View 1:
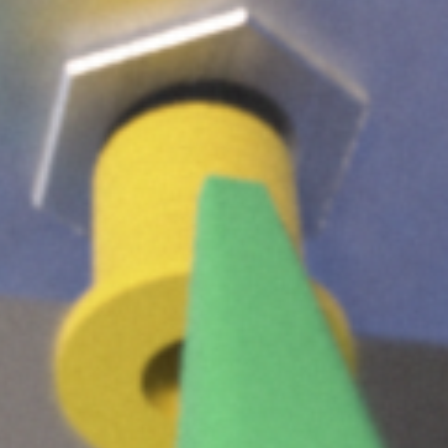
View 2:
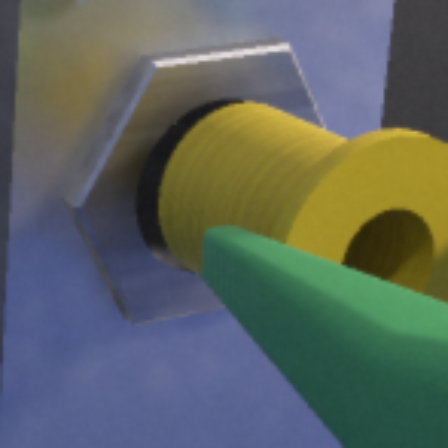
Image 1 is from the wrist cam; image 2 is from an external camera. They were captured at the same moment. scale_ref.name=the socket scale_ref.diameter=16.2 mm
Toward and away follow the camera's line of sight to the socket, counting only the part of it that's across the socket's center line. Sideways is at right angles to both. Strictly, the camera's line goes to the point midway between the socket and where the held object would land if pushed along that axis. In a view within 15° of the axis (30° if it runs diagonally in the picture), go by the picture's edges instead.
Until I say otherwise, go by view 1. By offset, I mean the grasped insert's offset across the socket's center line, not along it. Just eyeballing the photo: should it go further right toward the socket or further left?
It should go further right.
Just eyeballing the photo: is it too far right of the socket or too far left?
It's too far left.
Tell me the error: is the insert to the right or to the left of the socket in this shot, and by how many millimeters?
To the left, 1 millimeter
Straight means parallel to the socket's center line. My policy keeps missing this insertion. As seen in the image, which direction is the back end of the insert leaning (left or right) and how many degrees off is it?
Left, 3.0 degrees
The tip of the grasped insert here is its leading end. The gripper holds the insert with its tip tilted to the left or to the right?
The tip is tilted to the right.
